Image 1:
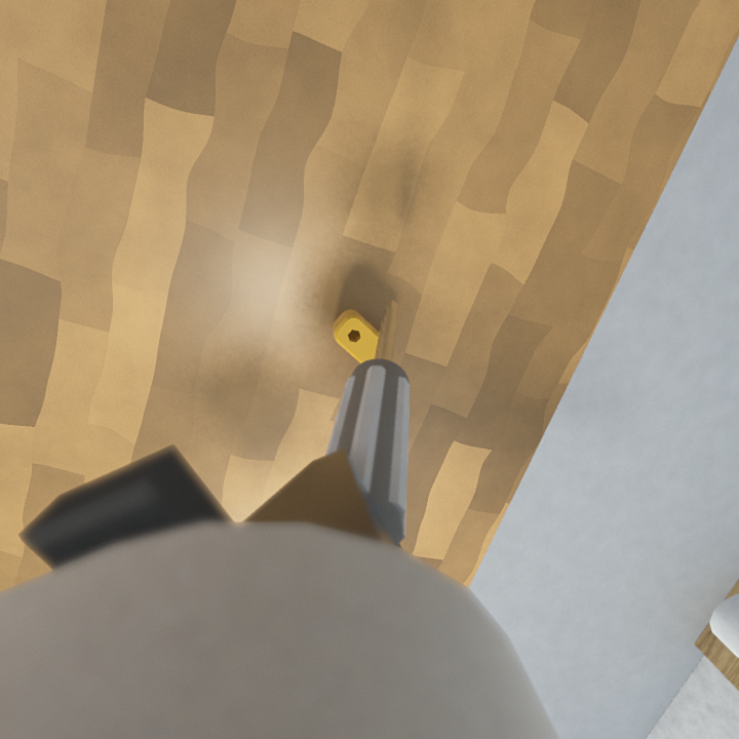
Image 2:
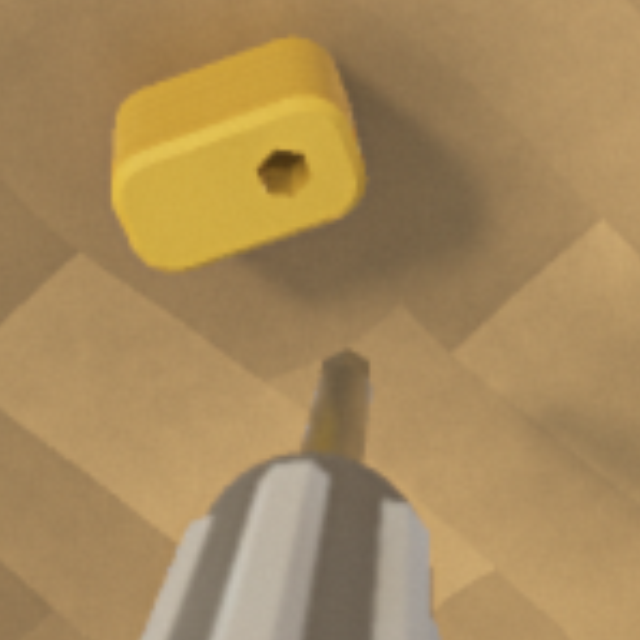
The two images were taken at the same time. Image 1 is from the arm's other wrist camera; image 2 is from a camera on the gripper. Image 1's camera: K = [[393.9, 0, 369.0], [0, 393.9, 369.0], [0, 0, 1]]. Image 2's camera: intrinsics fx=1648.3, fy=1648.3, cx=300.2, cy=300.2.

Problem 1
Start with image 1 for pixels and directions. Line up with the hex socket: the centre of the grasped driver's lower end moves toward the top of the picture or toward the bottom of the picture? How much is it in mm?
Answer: Down, 18 mm
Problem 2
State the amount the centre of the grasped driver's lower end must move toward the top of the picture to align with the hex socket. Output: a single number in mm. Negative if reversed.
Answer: -18
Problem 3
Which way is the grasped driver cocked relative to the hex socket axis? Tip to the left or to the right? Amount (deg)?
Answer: Right, 13 deg
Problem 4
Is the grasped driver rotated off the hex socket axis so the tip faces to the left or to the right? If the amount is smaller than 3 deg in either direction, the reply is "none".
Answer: Right
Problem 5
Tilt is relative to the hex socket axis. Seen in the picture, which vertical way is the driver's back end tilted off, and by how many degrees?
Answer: Down, 15°
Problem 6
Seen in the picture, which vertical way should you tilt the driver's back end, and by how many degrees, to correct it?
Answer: Up, 15°
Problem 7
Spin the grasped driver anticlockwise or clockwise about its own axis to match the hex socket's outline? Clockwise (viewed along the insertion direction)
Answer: Anticlockwise
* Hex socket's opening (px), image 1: (354, 336)
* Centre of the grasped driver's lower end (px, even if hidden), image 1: (391, 306)
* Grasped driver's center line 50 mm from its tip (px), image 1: (384, 351)
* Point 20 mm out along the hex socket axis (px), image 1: (357, 343)
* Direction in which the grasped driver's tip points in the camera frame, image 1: [0.11, -0.53, 0.84]
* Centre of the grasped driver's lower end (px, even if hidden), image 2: (346, 373)
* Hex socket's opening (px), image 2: (284, 173)
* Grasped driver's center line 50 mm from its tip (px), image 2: (327, 483)
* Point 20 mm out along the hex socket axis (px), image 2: (294, 241)
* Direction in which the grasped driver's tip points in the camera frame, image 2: [0.07, -0.20, 0.98]
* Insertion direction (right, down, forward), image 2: [-0.07, -0.50, 0.86]
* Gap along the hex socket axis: 12 mm
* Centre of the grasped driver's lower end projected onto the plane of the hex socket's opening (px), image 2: (338, 329)
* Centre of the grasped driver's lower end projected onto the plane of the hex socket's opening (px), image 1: (387, 303)
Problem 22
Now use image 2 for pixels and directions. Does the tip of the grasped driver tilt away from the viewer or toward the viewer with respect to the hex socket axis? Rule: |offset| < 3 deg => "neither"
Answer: Away
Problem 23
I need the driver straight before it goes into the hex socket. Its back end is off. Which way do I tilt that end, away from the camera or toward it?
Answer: Away from the camera.
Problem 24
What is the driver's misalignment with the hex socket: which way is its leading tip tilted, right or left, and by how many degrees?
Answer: Right, 5 degrees
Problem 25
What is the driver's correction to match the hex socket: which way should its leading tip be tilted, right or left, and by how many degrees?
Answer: Left, 5 degrees
